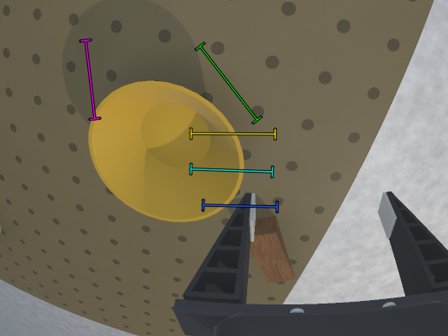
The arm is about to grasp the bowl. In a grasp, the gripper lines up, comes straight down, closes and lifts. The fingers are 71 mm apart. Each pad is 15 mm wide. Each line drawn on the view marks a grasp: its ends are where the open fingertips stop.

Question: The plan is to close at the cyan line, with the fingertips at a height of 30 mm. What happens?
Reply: It swings in the fingers, since they grip too far from its center of mass.
